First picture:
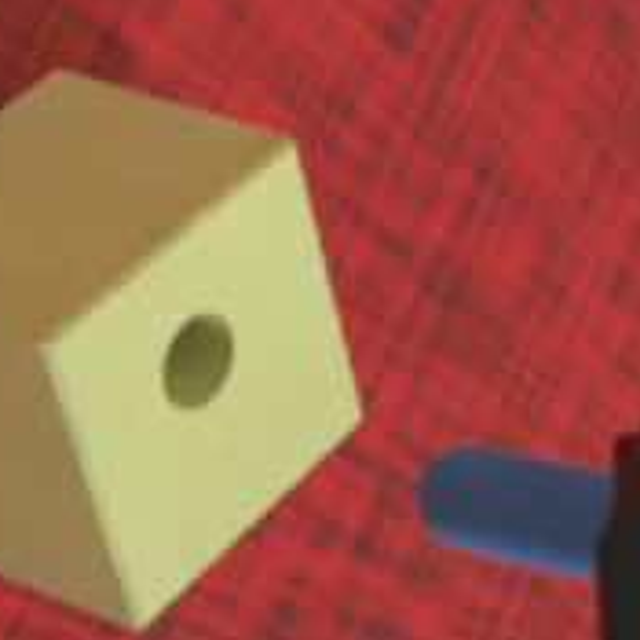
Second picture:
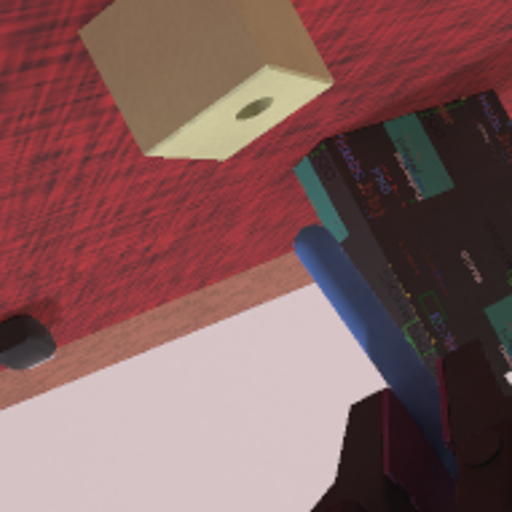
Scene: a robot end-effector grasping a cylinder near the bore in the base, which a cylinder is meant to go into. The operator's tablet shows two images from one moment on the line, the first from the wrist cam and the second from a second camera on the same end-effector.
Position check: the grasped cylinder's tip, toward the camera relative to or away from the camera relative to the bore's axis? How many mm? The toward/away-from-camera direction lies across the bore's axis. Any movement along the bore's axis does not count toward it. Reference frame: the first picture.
0.2 mm toward
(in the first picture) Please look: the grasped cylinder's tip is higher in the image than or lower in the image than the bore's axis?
Lower
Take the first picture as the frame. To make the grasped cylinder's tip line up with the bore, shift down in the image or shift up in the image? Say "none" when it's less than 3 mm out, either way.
none
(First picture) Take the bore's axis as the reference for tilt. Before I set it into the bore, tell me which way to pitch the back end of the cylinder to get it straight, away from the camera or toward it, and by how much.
Away from the camera by 5°
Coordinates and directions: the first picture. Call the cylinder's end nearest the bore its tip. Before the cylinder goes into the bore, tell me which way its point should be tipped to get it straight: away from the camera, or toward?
Toward
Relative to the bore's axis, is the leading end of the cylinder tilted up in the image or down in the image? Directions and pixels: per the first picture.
Down
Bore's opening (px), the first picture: [198, 361]
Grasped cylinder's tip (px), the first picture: [429, 487]
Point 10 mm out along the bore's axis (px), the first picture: [335, 409]
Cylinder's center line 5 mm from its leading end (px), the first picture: [503, 503]
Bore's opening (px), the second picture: [254, 108]
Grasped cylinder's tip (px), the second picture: [303, 228]
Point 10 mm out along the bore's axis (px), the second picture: [289, 173]
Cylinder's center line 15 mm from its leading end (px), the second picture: [367, 320]
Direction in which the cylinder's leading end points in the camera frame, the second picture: [-0.58, -0.81, 0.06]
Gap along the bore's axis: 17.7 mm
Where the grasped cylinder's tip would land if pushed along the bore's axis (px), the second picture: [240, 112]
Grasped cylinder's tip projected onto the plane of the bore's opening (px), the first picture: [182, 398]
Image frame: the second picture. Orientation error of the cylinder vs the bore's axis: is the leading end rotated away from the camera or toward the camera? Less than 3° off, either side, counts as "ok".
ok
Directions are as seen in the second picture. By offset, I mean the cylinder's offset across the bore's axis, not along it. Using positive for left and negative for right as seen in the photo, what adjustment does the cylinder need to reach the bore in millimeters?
-1.9 mm
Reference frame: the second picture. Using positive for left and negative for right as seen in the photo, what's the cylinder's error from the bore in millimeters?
+1.9 mm
